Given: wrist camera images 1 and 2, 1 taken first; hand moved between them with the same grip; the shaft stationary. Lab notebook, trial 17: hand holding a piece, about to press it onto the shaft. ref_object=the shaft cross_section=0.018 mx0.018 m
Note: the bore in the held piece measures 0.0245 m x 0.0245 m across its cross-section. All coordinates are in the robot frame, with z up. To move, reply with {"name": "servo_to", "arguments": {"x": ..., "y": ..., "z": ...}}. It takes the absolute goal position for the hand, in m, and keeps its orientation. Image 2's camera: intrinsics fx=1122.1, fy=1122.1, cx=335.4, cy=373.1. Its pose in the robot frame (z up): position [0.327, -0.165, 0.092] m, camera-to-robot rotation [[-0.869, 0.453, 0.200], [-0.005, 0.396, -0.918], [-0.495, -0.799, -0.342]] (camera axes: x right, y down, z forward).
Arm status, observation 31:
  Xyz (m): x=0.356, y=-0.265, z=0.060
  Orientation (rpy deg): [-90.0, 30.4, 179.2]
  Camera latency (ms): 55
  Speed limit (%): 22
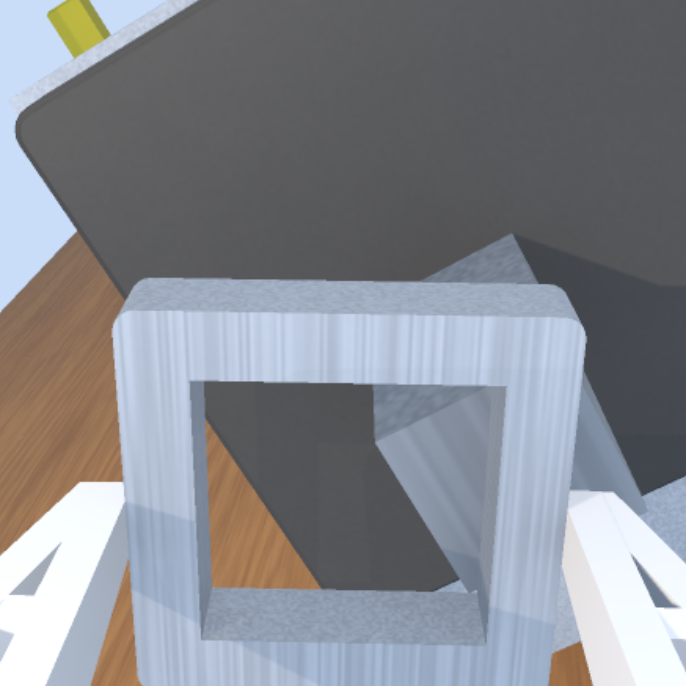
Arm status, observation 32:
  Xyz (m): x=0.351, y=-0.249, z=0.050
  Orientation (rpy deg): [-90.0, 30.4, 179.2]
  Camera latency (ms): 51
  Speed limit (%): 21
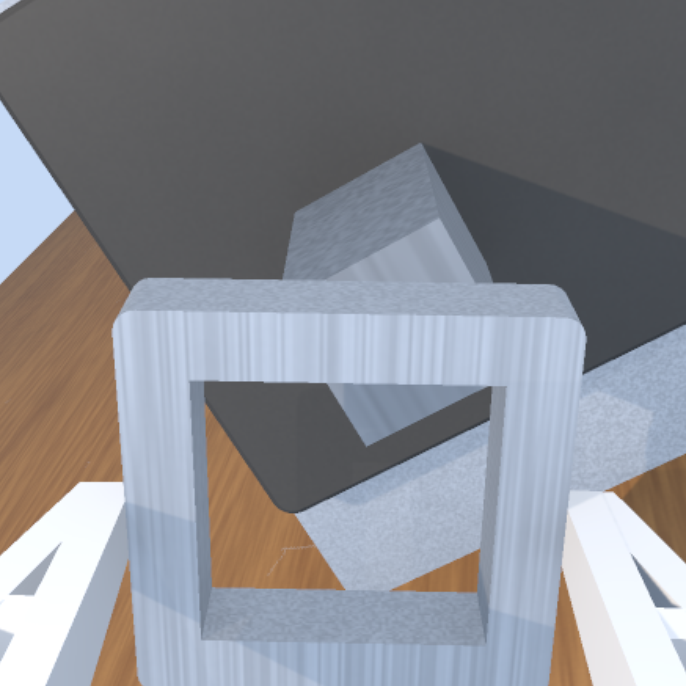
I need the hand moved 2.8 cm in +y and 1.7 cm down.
{"name": "servo_to", "arguments": {"x": 0.351, "y": -0.221, "z": 0.033}}
